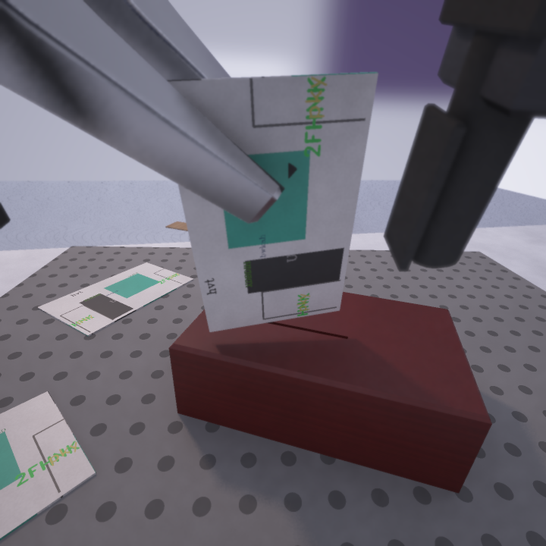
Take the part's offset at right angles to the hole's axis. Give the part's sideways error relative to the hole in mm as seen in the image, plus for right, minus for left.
-3.2 mm

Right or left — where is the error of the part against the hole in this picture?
Left

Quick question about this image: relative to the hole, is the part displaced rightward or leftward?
It's displaced leftward.

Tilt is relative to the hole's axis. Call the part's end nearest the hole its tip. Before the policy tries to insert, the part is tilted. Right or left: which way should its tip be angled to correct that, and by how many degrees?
Left, 2 degrees

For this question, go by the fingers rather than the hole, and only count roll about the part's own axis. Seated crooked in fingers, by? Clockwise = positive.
-28°

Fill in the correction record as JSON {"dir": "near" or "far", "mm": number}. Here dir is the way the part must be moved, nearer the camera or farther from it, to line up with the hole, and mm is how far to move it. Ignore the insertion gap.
{"dir": "far", "mm": 6.1}

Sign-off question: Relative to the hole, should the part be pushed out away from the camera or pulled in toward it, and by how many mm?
Out away from the camera, 6.1 mm

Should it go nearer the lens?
No

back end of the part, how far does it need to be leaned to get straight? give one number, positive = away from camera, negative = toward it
+13°

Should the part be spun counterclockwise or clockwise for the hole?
Clockwise
